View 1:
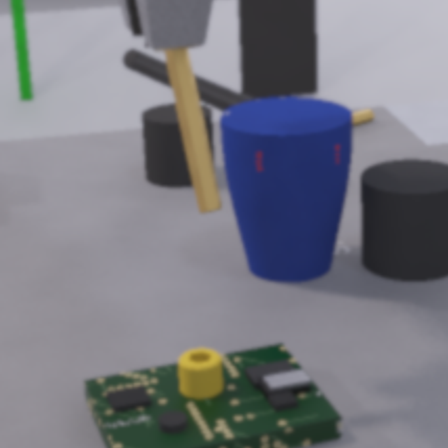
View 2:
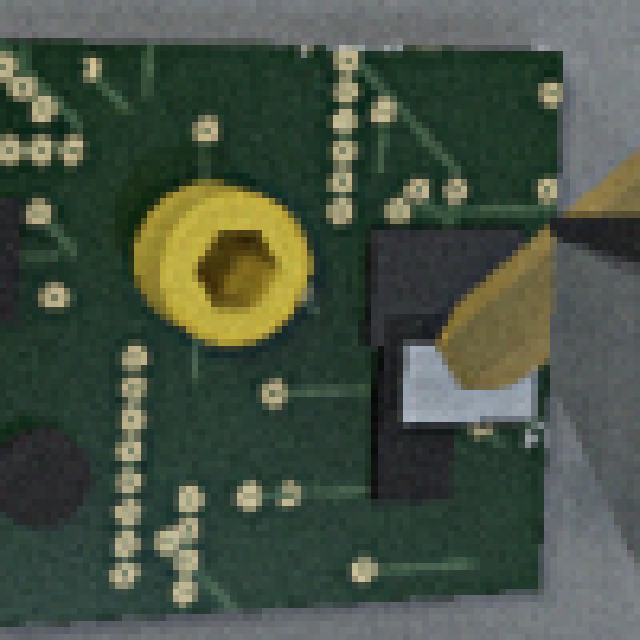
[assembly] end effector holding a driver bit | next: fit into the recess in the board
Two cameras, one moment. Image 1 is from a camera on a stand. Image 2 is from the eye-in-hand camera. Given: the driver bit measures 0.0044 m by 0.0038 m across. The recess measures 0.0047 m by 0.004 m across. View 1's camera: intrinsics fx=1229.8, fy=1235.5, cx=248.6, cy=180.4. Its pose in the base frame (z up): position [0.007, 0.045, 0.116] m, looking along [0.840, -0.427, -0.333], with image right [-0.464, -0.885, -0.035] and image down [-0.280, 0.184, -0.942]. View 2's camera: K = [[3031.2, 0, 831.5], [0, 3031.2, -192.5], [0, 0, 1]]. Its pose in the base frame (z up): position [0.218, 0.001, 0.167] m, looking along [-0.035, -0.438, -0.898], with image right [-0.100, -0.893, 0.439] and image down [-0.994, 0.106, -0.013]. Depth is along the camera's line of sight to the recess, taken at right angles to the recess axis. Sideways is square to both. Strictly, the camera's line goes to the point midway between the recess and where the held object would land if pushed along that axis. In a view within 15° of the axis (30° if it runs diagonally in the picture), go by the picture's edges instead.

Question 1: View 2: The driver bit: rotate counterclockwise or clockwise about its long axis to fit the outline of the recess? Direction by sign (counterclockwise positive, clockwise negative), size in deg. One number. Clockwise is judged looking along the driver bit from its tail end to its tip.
0

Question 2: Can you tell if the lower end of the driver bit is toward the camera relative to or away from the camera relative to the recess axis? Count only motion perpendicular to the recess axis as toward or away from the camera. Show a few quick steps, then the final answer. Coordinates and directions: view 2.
View 2: tip at (481, 348), recess at (237, 270)
View 1: tip at (211, 211), recess at (199, 357)
Let g be the gap along the axis, d the offset away from view 2's camera, and s the offset downward in view 2
s ≈ -1.4 mm
In view 2 it looks 11.2 mm out along the axis: 0.29 g + 0.96 d + 0.01 s = 11.2
In view 1 it looks 25.3 mm out along the axis: 0.89 g - 0.07 d - 0.46 s = 25.3
Solving: g = 28.0 mm, d = 3.2 mm
Final answer: away

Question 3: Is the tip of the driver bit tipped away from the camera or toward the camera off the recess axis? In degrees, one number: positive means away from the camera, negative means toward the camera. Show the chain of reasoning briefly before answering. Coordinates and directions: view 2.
Tip at (481, 348)
10 mm back along its center line: (543, 299)
If it were straight, that would be at (562, 383)
The difference has a component of 46.3 px toward the camera
At about 22.21 px/mm, that's 46.3 / 22.21 = 2.1 mm
Its tail end leans asin(2.1 / 10) = 12° that way, so its tip points away from the camera
Final answer: 12

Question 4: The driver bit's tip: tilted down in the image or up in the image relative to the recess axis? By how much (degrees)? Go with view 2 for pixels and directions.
down, 16°
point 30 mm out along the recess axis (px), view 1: (191, 203)
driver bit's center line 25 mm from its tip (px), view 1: (181, 72)
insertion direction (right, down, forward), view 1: [0.03, 0.94, 0.33]
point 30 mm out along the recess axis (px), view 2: (419, 356)
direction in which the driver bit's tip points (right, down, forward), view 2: [-0.36, 0.36, 0.86]
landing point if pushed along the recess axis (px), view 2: (302, 269)
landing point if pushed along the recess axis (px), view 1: (218, 354)

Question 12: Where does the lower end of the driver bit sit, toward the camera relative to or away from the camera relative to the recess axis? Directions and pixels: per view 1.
away

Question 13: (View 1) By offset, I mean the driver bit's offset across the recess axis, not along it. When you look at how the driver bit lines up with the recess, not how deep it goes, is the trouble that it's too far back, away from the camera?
Yes
